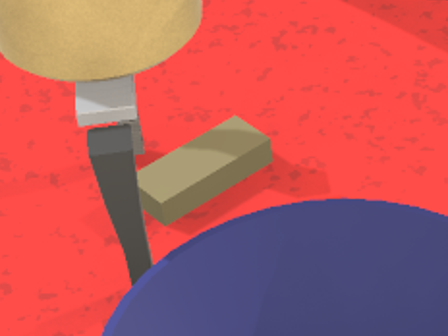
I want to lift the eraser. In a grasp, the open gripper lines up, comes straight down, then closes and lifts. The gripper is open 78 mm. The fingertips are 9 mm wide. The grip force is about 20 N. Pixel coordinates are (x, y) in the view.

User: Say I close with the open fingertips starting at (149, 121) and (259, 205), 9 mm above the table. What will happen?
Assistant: It's held firmly, and lifts cleanly.
